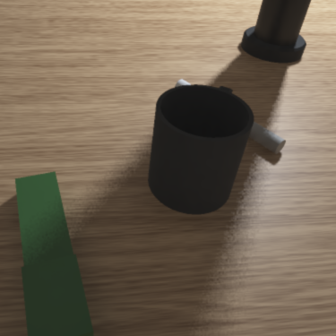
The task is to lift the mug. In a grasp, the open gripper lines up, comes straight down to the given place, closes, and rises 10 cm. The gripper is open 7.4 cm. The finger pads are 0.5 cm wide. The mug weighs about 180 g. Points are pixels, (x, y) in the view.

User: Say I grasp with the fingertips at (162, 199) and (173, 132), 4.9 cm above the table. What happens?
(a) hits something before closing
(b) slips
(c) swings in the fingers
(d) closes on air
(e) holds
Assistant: e
